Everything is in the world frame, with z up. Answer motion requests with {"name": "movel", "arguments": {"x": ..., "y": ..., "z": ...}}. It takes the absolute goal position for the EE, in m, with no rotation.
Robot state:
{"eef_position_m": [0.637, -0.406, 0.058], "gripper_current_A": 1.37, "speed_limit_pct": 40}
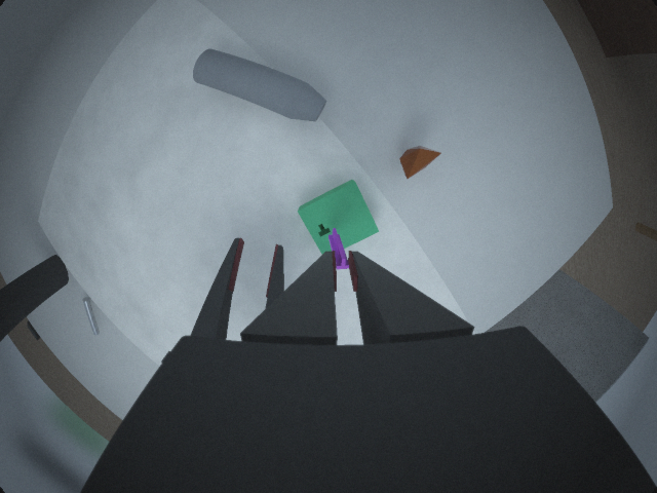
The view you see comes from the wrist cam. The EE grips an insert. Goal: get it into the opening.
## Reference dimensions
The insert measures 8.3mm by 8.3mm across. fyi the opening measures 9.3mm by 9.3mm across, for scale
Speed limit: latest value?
40%
